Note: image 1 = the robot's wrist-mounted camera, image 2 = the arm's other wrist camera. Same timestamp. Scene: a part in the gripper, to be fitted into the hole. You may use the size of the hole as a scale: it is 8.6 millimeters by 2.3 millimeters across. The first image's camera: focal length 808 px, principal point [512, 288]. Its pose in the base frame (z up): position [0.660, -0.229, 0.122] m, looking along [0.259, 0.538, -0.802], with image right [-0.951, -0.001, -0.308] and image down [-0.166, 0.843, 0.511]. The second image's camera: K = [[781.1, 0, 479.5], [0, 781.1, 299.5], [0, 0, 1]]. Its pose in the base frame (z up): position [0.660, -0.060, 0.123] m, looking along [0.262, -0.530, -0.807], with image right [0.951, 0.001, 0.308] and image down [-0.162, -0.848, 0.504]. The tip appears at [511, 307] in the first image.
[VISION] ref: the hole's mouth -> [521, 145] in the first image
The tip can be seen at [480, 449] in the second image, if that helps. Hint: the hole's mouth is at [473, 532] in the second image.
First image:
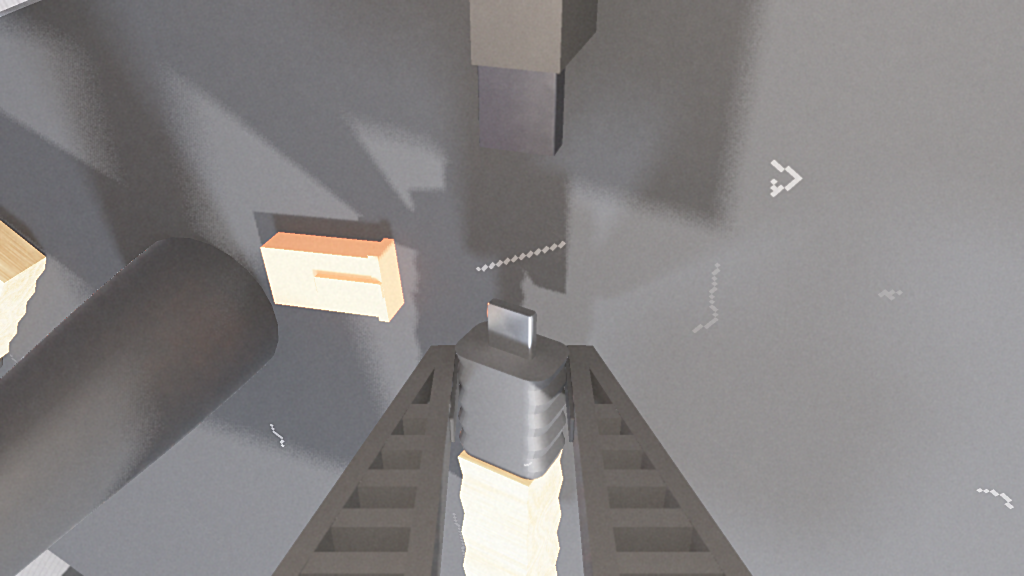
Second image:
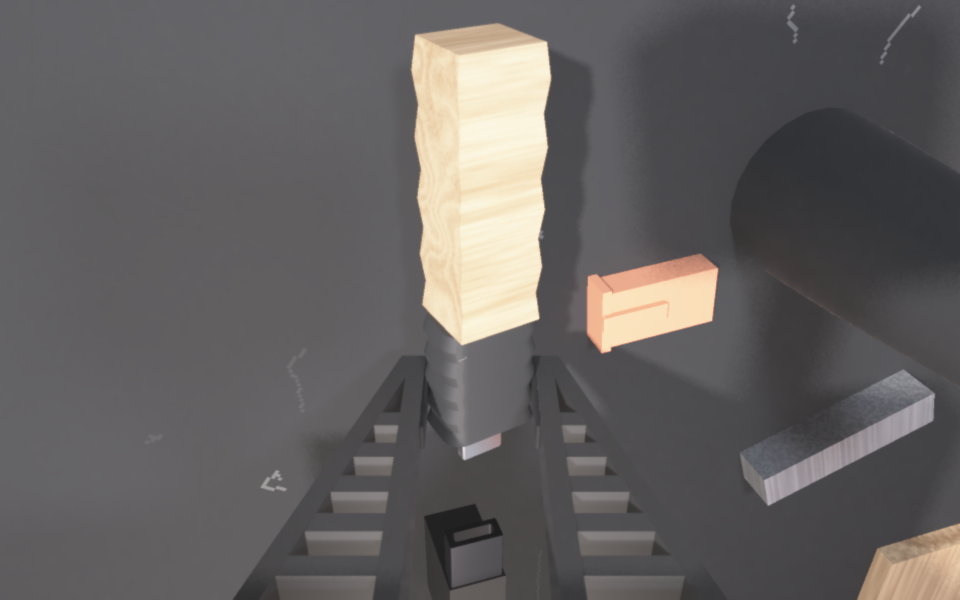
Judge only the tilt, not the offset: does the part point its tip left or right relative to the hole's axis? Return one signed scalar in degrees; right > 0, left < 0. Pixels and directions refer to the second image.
0
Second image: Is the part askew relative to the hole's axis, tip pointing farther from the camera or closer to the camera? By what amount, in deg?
0°
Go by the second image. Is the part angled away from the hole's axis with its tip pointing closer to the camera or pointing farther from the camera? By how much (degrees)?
0°
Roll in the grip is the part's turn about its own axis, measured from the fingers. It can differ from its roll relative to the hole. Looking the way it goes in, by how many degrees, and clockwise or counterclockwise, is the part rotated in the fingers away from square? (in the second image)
It's rotated 30° counterclockwise away from square.
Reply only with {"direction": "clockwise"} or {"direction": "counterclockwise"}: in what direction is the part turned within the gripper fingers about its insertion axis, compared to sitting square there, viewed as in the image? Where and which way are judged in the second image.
{"direction": "counterclockwise"}
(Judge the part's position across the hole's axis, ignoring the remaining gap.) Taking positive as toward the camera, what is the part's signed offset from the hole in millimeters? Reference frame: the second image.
+3.4 mm
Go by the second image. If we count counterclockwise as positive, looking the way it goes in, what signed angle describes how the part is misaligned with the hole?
12°
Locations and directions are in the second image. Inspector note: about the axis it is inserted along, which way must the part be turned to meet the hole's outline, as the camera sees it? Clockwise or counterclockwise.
clockwise
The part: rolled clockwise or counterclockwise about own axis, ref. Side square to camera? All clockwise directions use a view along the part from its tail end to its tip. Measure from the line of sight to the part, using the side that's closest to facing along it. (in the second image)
Counterclockwise
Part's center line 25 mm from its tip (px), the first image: [511, 427]
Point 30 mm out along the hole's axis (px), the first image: [519, 316]
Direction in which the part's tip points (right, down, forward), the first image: [0.00, -0.85, -0.53]
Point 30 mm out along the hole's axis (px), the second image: [473, 419]
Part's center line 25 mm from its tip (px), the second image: [480, 337]
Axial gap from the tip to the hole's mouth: 25.9 mm
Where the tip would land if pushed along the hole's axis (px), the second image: [479, 546]
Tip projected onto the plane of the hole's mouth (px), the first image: [512, 154]
